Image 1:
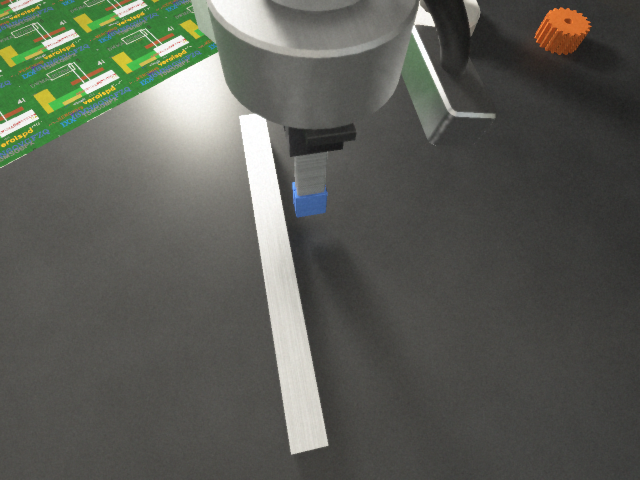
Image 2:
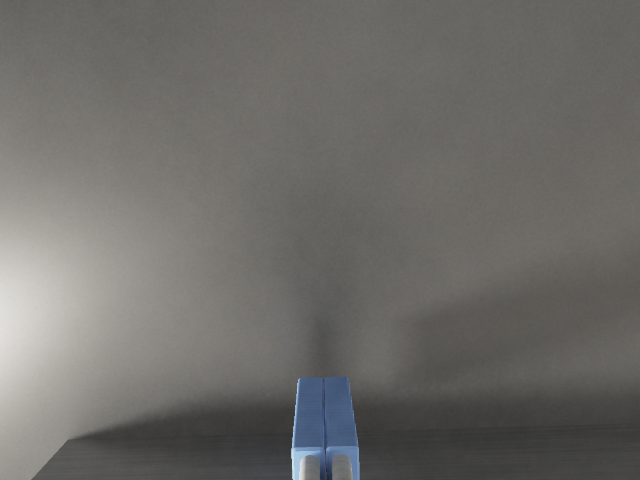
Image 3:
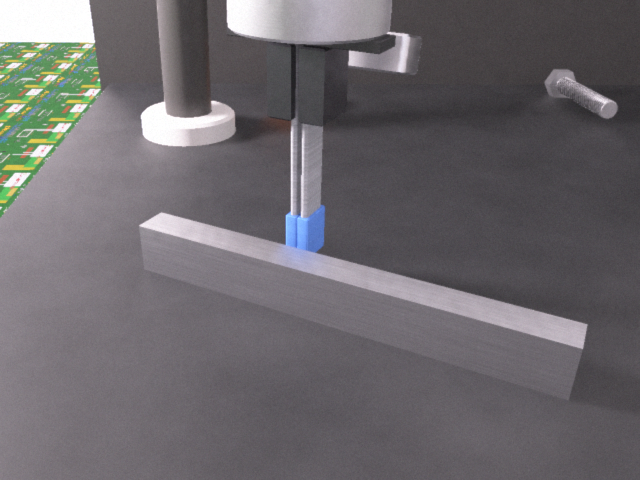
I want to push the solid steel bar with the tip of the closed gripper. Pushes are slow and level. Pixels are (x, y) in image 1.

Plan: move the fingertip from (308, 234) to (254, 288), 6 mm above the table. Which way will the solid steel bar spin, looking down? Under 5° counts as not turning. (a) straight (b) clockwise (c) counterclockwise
a
